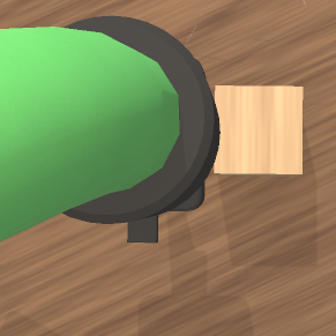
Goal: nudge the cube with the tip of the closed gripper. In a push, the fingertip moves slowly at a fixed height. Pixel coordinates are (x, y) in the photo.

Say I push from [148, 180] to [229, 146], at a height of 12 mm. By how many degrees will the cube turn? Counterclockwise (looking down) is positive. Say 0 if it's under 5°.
0
